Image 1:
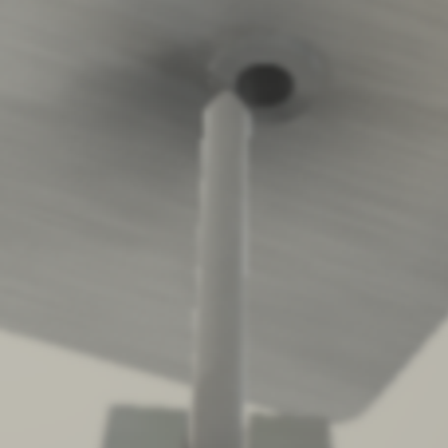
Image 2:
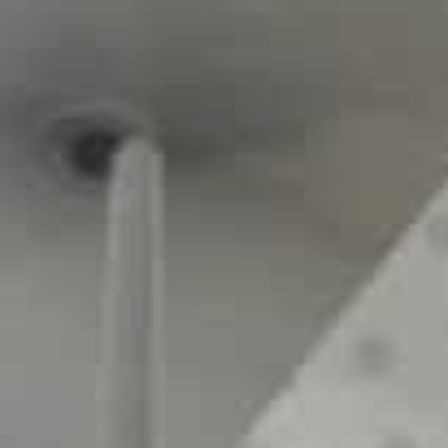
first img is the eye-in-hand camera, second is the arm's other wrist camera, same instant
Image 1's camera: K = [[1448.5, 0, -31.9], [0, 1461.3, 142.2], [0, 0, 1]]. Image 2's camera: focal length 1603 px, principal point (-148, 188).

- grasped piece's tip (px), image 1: (227, 97)
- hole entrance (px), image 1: (264, 85)
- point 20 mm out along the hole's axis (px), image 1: (264, 223)
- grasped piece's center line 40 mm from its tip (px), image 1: (217, 403)
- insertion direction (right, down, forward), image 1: [0.15, -0.69, 0.71]
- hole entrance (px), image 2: (97, 155)
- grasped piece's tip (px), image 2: (138, 144)
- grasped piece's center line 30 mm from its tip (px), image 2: (130, 385)
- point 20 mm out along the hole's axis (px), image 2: (89, 307)
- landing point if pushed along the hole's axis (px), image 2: (138, 143)
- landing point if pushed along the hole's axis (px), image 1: (227, 97)
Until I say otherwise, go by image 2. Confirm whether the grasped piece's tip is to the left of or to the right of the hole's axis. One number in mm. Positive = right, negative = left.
3.9
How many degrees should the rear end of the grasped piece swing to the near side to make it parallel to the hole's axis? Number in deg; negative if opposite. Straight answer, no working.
0
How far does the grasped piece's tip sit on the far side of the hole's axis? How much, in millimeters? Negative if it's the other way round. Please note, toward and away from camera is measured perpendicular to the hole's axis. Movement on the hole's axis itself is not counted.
-1.8
